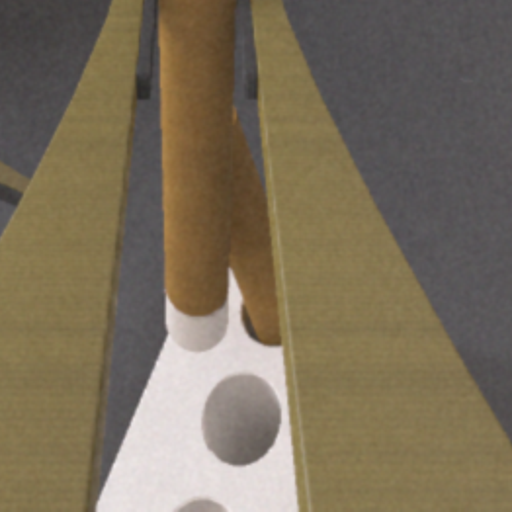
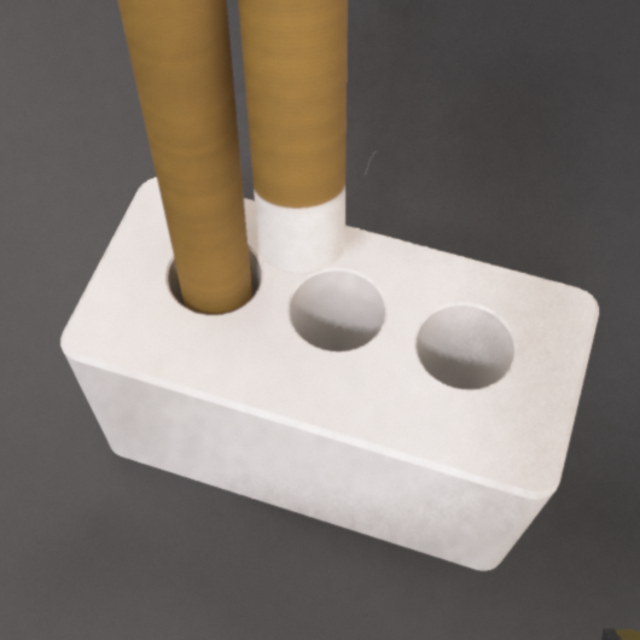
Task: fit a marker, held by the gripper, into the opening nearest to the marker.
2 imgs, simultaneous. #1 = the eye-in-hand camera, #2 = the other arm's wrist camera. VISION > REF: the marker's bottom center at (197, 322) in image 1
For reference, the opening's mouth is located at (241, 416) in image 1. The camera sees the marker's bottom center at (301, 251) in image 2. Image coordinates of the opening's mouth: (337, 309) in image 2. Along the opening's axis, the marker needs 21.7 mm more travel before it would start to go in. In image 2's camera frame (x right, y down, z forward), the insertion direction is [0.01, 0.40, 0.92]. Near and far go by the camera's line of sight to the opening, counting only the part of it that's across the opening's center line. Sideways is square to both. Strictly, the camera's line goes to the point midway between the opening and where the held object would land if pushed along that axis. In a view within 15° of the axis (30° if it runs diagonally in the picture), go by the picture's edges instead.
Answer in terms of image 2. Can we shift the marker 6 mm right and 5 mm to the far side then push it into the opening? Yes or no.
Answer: No. Swing the marker's back end 2.5° right and 16.0° to the near side, pivoting on its bottom. Then make that move, and push it straight in.
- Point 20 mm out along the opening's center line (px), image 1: (216, 359)
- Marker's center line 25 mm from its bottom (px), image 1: (197, 239)
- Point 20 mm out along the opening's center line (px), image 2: (342, 236)
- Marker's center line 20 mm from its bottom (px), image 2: (297, 127)
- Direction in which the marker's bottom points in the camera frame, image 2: [0.04, 0.63, 0.77]
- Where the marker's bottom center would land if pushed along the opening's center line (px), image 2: (301, 329)
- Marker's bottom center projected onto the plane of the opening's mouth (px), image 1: (224, 384)

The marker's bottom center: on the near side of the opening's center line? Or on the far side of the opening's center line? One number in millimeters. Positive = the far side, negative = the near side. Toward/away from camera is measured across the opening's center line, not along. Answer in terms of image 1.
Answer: 8

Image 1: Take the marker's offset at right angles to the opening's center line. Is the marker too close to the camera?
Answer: No.
